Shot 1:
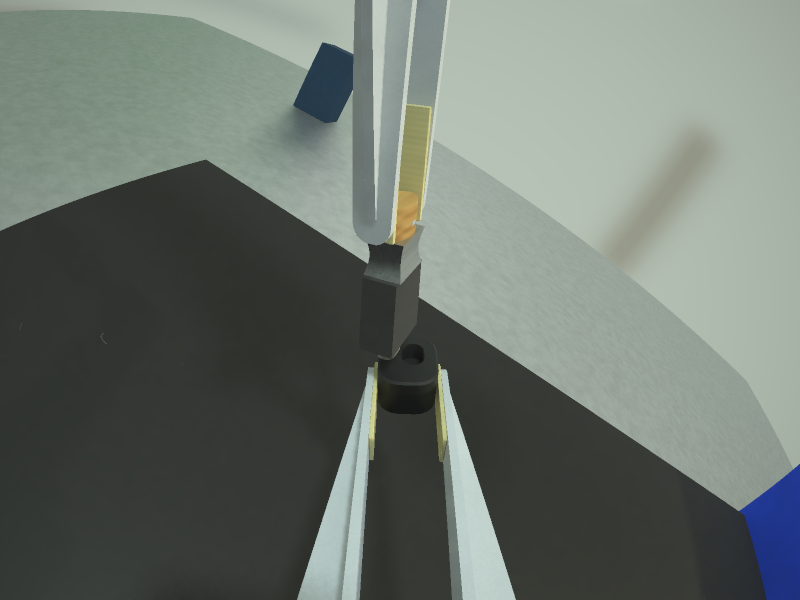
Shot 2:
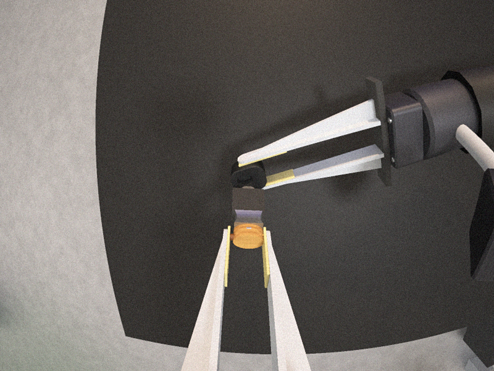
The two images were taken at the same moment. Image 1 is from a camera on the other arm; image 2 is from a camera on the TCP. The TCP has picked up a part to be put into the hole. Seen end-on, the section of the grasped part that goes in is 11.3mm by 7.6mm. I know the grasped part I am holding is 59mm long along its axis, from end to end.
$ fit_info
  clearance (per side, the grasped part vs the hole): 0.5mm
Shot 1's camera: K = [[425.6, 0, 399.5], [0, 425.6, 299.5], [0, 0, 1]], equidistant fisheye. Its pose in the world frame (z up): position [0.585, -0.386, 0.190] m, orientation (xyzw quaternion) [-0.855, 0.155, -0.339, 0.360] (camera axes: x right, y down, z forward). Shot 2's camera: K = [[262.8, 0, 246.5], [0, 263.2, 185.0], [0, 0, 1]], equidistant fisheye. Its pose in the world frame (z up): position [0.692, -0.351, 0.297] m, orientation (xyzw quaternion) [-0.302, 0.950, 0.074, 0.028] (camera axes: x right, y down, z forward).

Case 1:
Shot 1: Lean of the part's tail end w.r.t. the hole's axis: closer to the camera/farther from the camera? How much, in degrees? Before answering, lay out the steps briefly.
Tip at (387, 350)
50 mm back along its center line: (396, 227)
If it were straight, that would be at (391, 227)
The difference has a component of 0.9 px farther from the camera
At about 1.27 px/mm, that's 0.9 / 1.27 = 0.7 mm
Its tail end leans asin(0.7 / 50) = 1° that way, so its tip points closer to the camera
Final answer: 1° farther
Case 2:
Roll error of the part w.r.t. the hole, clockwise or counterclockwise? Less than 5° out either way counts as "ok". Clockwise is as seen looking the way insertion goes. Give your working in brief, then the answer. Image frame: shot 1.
Across its tip, its midline runs from (379, 348) to (396, 353)
Matched to the hole, that would run from (378, 350) to (397, 351)
So it's rolled about 23° clockwise
Final answer: clockwise
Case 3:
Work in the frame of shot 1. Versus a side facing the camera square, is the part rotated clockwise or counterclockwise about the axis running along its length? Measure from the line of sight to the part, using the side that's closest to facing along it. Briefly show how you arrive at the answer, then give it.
Across its tip, its midline runs from (379, 348) to (396, 353)
Square to the camera, that would run from (378, 350) to (397, 351)
So it's rolled about 22° clockwise
Final answer: clockwise
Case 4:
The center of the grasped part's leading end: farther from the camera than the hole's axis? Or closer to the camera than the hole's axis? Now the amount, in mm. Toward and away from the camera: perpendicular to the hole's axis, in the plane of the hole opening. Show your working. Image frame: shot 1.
Shot 1: tip at (387, 350), hole at (412, 353)
Shot 2: tip at (247, 190), hole at (244, 180)
Let g be the gap along the axis, d the offset away from shot 1's camera, and s the offset to the right in shot 1
s ≈ -9.4 mm
In shot 1 it looks 0.4 mm out along the axis: 0.76 g + 0.65 d + 0.03 s = 0.4
In shot 2 it looks 2.1 mm across the axis (right is positive): -0.96 d - 0.29 s = 2.1
Solving: g = 0.3 mm, d = 0.7 mm
Final answer: 0.7 mm farther
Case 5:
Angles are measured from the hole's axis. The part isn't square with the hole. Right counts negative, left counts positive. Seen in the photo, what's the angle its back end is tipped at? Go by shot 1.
-2°
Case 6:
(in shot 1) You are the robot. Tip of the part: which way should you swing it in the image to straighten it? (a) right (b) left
a
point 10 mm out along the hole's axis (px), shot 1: (414, 332)
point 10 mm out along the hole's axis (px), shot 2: (245, 187)
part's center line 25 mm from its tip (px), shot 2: (248, 208)
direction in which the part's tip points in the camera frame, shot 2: [0.00, -0.51, 0.86]
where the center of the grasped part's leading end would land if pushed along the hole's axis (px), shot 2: (247, 190)
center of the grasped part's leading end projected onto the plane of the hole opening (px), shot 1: (387, 351)
